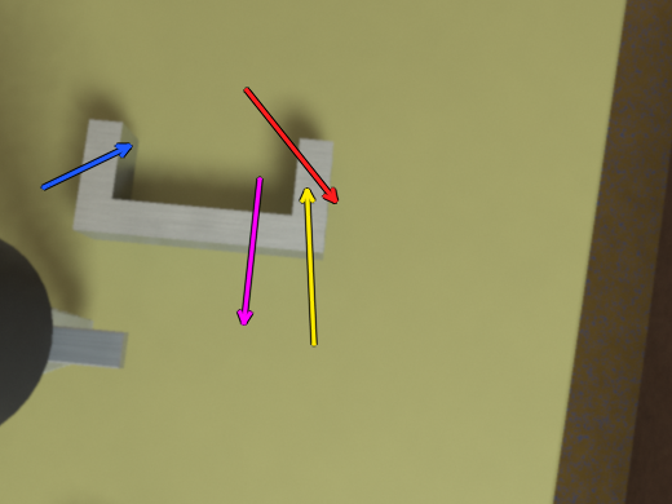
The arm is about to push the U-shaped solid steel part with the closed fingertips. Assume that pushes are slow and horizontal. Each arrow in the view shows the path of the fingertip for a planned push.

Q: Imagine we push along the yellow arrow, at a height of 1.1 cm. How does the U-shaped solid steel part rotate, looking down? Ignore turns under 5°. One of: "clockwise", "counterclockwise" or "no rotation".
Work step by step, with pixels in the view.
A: The push goes from (314, 344) to (307, 190).
In the view, it goes mostly up.
The center of mass is at (207, 208).
The push's line passes right of the center of mass.
Pushing up, right of the center of mass, turns it counterclockwise.
Answer: counterclockwise
